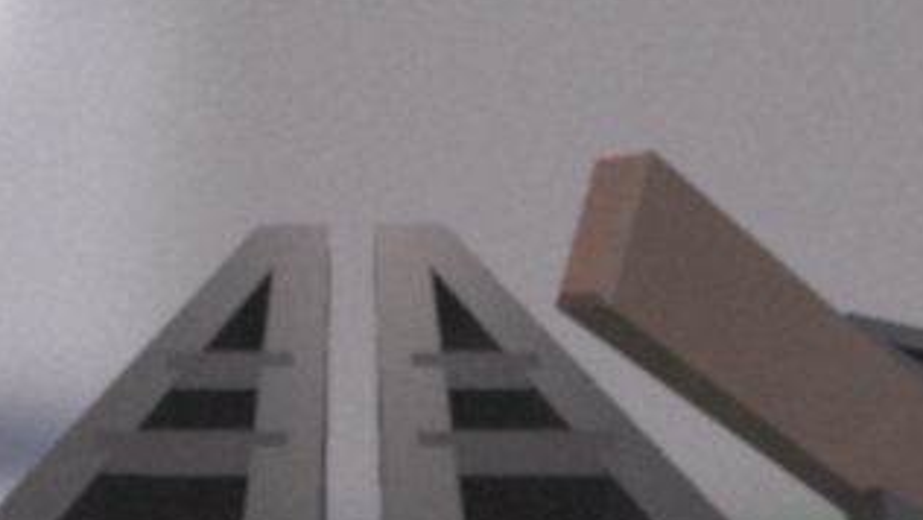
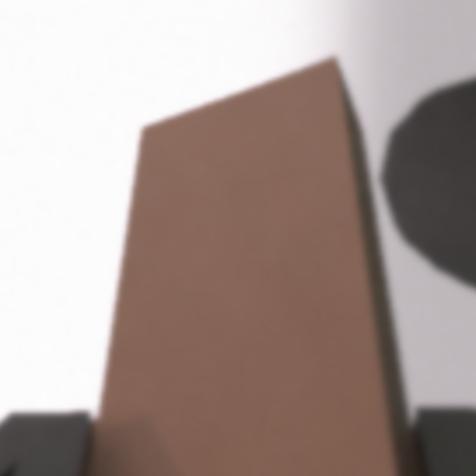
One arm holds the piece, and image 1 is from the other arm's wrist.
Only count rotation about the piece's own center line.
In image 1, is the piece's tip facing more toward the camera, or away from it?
Toward
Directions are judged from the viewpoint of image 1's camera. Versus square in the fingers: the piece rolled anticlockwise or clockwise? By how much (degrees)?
Clockwise, 20.0°
